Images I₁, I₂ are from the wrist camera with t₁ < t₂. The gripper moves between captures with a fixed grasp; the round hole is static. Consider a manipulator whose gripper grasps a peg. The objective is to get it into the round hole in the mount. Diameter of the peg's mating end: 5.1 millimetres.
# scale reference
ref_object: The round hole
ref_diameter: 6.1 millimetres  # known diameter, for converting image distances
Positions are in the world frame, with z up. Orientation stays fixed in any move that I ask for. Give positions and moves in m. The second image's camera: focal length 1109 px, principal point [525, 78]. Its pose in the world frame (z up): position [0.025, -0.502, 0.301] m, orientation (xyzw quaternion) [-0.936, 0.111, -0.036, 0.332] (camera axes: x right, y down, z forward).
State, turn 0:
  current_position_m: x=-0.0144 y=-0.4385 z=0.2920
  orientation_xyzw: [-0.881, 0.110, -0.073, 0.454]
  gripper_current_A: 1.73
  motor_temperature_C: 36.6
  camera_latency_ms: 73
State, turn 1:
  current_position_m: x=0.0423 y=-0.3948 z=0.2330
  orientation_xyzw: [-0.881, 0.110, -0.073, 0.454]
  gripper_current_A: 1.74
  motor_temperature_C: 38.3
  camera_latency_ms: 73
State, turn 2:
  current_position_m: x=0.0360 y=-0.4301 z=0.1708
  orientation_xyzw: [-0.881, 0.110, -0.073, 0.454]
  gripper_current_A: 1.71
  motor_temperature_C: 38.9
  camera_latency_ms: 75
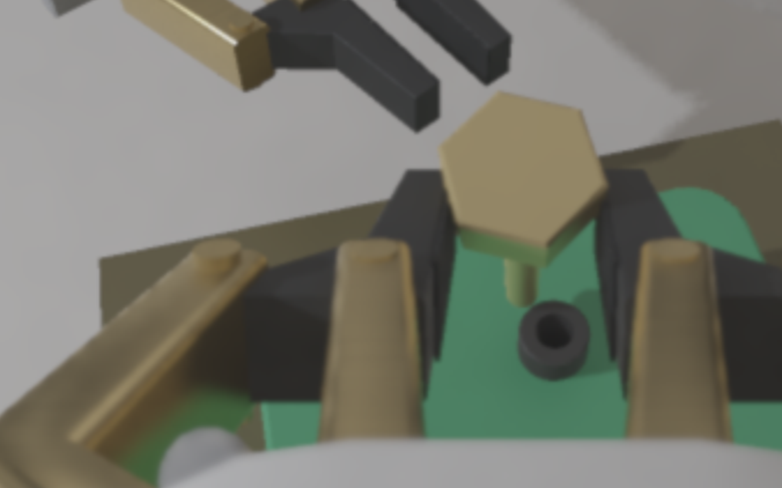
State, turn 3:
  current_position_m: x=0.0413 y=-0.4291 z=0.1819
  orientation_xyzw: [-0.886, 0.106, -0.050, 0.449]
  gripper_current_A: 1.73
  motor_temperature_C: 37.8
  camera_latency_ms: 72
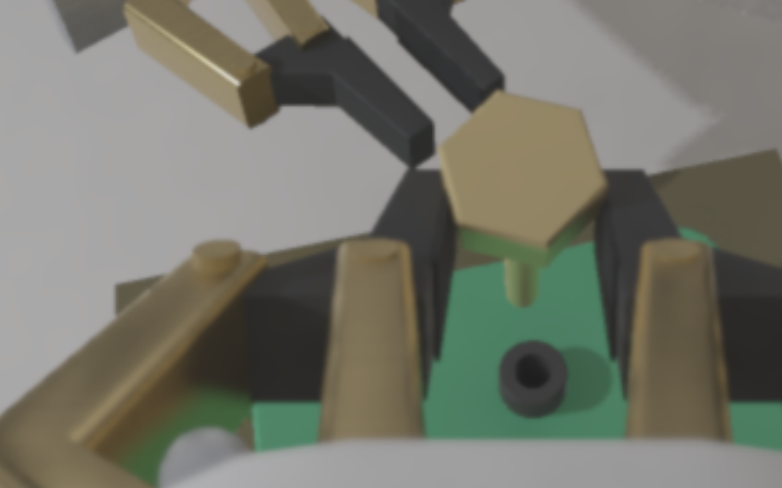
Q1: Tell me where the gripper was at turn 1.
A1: x=0.0423 y=-0.3948 z=0.2330
